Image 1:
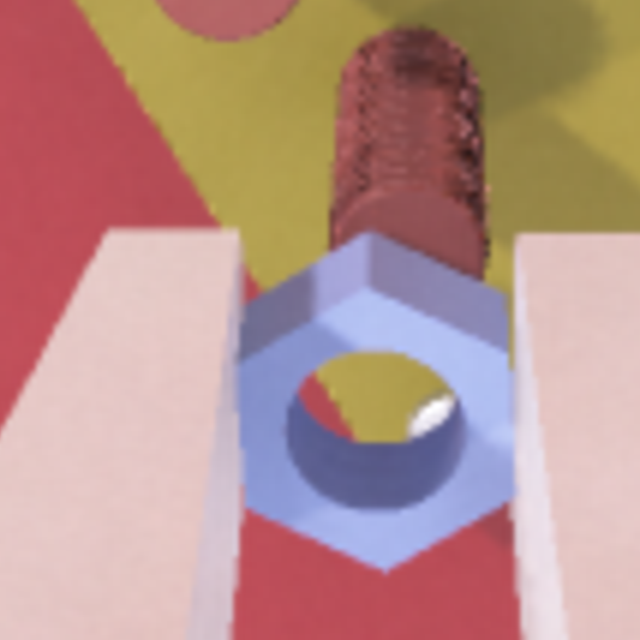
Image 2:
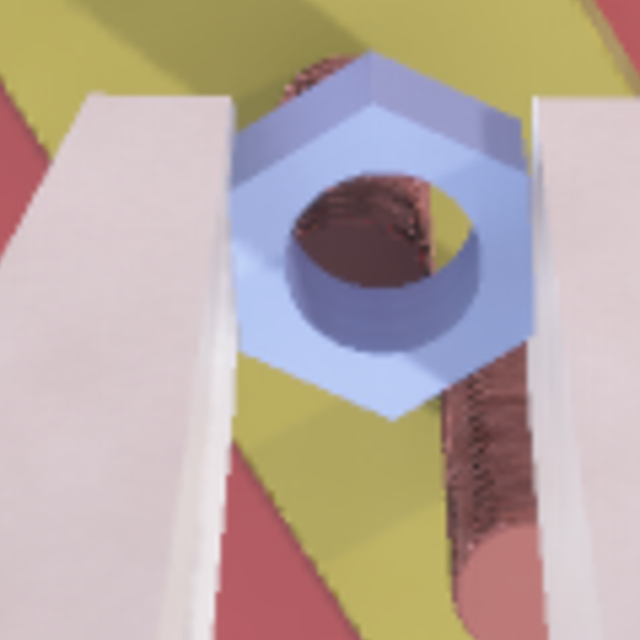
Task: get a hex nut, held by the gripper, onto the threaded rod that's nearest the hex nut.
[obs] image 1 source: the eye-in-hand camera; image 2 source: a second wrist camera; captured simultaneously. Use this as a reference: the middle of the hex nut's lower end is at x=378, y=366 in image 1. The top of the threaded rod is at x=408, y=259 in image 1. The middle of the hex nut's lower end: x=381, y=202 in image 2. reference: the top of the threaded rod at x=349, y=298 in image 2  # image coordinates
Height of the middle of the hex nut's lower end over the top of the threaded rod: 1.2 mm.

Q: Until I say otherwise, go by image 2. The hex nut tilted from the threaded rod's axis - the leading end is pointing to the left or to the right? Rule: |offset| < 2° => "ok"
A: ok

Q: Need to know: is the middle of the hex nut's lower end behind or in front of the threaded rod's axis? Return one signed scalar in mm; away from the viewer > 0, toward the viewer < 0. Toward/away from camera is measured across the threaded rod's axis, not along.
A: -5.2

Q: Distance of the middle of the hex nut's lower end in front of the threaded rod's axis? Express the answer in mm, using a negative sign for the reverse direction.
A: 5.2
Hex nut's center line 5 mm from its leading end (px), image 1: x=376, y=413
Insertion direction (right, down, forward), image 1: [0.03, -0.32, 0.95]
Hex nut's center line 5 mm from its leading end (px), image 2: x=382, y=246
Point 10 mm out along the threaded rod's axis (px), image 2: x=349, y=395
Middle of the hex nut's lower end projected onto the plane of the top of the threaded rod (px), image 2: x=380, y=192
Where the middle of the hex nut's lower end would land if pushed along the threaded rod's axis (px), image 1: x=378, y=355

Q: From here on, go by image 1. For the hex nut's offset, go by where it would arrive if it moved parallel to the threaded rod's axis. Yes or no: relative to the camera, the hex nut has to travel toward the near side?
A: Yes

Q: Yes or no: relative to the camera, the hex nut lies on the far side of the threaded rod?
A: Yes

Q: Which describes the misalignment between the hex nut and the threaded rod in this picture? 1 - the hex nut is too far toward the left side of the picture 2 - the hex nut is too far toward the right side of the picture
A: 1

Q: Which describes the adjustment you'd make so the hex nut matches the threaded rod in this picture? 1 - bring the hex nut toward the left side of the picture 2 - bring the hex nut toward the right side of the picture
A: 2
